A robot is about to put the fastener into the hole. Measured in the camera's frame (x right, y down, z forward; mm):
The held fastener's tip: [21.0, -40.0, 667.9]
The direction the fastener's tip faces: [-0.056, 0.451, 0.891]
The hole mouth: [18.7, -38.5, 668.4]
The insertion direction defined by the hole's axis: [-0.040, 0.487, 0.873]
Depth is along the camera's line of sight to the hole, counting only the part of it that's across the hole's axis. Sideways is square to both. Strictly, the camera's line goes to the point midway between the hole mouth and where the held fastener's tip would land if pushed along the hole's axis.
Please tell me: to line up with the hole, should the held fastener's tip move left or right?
left
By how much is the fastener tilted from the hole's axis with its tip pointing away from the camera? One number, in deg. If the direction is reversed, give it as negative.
+2
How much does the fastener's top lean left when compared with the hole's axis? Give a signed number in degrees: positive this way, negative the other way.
-1
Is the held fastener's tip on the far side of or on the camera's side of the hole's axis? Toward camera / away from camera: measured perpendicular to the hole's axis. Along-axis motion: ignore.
far side
